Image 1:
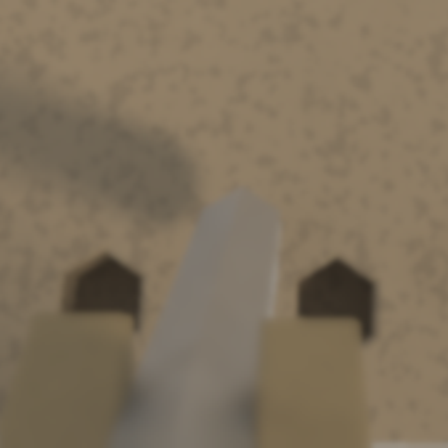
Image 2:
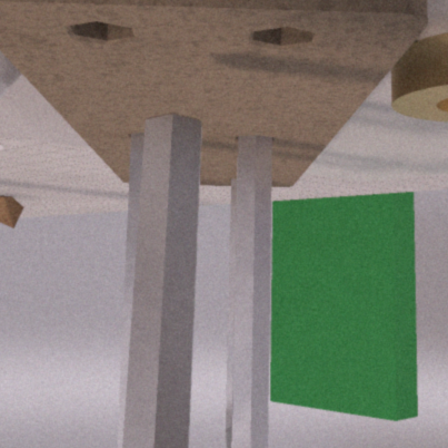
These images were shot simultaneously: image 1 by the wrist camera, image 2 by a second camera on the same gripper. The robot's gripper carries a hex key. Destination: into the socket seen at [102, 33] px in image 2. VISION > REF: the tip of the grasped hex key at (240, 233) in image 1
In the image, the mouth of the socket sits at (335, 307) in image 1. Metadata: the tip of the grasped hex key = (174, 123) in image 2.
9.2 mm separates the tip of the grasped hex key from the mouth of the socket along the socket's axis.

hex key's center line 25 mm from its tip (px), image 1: (223, 303)
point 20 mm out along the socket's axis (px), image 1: (338, 311)
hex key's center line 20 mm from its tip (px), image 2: (165, 288)
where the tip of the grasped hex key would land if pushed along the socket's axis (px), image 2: (177, 49)
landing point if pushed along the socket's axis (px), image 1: (245, 236)

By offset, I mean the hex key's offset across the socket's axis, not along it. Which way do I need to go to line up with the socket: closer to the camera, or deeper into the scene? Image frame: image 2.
Closer to the camera.

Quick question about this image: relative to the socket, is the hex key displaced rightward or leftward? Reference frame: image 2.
It's displaced rightward.

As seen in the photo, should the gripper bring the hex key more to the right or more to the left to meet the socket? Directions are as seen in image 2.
It should bring it more to the left.

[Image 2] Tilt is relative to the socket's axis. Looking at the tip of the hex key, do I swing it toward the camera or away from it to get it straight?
Toward

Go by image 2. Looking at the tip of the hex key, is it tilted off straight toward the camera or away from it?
Away

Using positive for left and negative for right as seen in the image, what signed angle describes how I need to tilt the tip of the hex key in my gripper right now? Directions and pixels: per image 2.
2°

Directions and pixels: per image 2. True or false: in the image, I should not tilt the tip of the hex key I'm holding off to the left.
False

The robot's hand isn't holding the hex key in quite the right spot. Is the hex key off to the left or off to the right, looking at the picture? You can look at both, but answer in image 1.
It's off to the left.

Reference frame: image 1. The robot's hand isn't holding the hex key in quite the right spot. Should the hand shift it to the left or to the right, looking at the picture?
It should shift it to the right.

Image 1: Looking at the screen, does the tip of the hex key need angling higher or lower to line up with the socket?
Lower

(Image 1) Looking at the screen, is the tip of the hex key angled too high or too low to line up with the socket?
Too high
